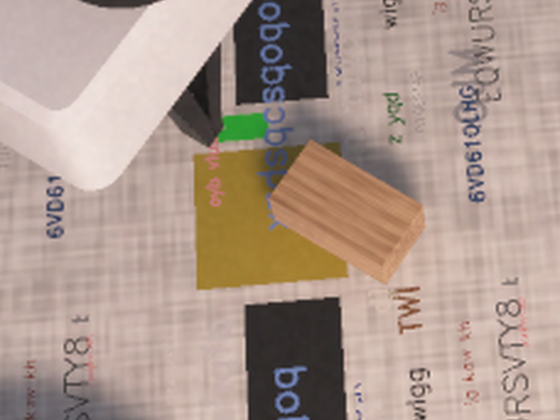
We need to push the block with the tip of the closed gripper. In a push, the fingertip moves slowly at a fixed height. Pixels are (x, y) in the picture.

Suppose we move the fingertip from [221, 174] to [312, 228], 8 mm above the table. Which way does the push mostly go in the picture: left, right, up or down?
right

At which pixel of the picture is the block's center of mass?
[348, 212]

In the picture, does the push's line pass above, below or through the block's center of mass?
Below it

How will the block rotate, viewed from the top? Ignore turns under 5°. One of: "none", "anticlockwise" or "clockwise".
anticlockwise
